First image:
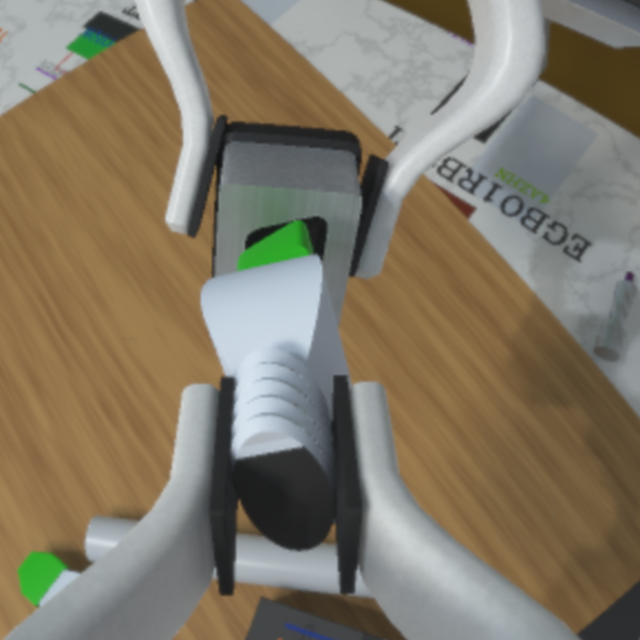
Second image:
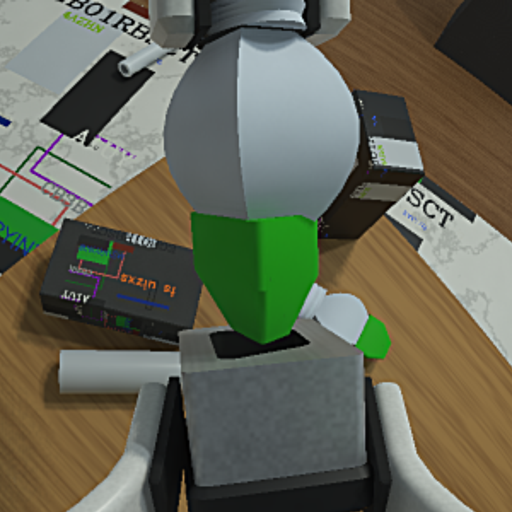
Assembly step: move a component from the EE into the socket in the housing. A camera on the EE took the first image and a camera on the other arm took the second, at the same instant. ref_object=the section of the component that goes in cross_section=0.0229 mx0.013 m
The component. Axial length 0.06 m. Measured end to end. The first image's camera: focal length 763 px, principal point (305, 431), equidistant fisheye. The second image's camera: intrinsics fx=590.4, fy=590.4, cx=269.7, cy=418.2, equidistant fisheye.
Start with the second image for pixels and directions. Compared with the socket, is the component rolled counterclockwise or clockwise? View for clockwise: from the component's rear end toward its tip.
counterclockwise
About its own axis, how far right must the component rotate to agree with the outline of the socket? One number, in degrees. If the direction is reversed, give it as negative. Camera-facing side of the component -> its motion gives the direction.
-19
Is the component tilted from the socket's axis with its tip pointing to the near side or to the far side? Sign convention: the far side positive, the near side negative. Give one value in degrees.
7
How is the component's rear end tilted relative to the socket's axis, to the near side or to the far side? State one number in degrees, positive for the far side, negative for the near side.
-7
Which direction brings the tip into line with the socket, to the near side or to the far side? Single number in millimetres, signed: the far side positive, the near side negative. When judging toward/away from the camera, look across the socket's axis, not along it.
3.8
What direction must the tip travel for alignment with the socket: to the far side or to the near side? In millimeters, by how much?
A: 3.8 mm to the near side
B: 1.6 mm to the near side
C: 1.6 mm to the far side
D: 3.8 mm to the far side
D
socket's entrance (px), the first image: (282, 268)
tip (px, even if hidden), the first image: (282, 257)
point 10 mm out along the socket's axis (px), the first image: (282, 301)
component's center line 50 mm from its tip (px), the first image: (284, 442)
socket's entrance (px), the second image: (257, 340)
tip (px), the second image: (262, 331)
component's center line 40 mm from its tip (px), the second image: (249, 70)
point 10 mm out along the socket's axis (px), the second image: (253, 278)
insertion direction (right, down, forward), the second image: [0.07, 0.95, 0.32]
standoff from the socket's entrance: 2.0 mm
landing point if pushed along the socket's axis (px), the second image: (263, 344)
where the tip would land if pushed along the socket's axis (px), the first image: (282, 251)
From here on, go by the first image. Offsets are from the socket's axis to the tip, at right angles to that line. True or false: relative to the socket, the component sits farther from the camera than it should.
False
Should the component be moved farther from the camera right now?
Yes
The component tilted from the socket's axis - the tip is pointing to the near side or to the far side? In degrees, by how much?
far side, 7°
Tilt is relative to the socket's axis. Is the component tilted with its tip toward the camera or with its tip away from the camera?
It's tilted 7° with its tip away from the camera.
